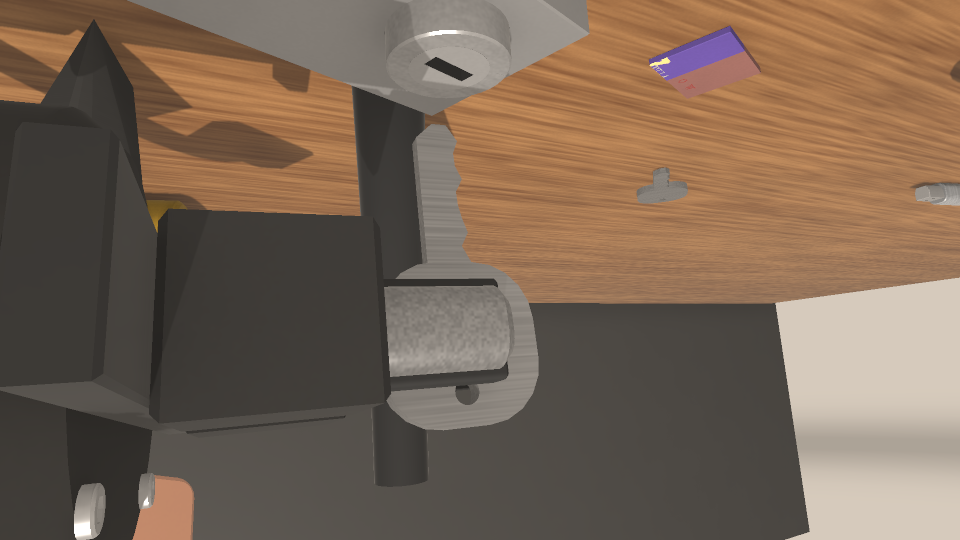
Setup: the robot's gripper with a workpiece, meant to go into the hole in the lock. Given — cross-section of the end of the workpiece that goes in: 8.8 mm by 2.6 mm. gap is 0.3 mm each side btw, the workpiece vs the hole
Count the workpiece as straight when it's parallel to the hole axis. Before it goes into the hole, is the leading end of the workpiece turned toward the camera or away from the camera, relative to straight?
away
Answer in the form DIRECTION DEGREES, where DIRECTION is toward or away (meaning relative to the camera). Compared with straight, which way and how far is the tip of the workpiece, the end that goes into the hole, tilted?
away 6
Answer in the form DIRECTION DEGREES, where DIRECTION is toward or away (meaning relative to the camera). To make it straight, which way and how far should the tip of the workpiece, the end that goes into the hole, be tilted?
toward 6
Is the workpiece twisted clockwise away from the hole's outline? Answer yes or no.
No
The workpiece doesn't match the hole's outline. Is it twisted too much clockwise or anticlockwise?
anticlockwise
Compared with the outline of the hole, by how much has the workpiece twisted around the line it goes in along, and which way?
Anticlockwise, 24°.
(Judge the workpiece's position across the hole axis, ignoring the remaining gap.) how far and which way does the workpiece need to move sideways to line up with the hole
3 mm right
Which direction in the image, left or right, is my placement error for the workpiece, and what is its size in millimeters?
Left, 3 mm
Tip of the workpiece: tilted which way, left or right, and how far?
3° to the left
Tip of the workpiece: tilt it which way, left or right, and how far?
3° to the right
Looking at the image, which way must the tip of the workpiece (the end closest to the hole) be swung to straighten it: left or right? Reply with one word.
right
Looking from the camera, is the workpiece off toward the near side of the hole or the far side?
Far side
